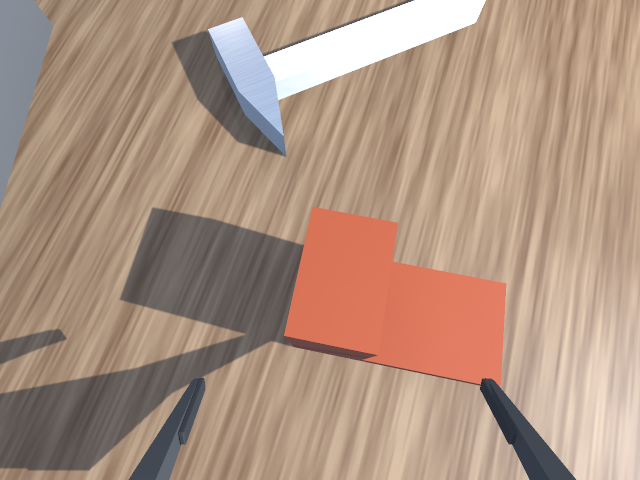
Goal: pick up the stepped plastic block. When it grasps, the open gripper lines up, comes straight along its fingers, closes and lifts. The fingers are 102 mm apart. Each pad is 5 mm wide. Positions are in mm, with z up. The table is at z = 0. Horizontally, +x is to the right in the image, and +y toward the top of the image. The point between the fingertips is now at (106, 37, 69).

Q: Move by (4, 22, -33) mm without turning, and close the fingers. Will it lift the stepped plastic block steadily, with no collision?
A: Yes.
